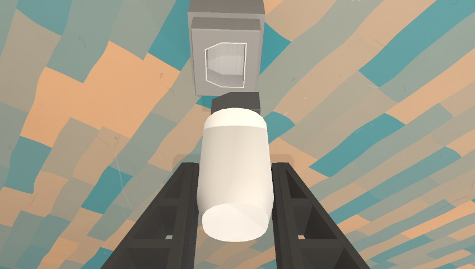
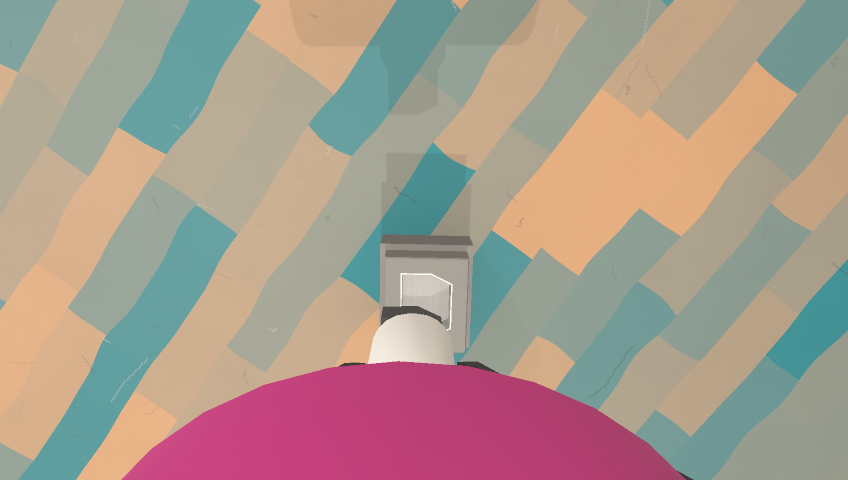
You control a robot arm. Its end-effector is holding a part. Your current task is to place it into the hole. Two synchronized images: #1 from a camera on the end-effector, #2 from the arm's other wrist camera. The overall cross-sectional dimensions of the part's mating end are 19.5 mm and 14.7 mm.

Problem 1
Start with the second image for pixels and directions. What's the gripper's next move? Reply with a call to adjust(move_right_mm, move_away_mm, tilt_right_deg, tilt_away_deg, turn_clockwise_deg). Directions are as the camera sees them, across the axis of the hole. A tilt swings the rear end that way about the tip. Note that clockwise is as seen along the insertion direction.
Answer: adjust(3.9, 0.1, 0, 0, 2)
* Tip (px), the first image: (235, 115)
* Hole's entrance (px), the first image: (225, 66)
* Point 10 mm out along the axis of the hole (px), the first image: (224, 80)
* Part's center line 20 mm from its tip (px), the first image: (235, 161)
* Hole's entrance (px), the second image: (426, 306)
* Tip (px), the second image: (412, 342)
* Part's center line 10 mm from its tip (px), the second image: (412, 358)
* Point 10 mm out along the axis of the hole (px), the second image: (426, 317)
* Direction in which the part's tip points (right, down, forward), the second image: [0.00, -0.20, 0.98]
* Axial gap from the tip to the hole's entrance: 29.3 mm
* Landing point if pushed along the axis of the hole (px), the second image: (413, 306)
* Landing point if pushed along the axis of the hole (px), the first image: (235, 66)

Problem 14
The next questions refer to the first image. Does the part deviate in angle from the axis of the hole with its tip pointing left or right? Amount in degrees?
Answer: 0.0°

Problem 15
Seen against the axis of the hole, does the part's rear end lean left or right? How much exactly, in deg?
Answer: 0.0°
